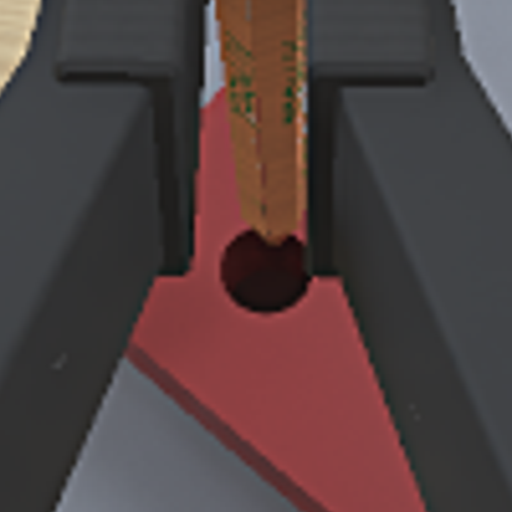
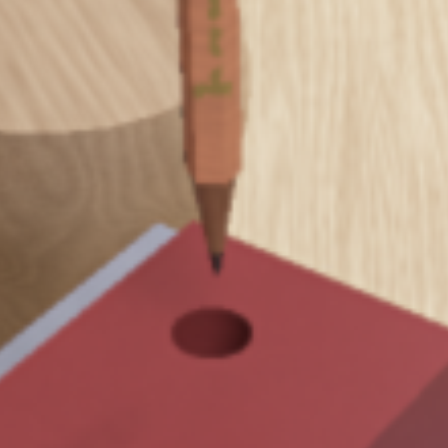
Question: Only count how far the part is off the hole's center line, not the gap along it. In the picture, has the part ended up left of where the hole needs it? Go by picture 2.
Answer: No
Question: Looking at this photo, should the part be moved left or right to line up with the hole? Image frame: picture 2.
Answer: It should be moved left.
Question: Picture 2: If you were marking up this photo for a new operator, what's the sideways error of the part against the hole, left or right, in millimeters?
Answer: Right, 0.9 mm
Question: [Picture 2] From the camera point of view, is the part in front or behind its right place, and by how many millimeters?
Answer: In front, 1.2 mm
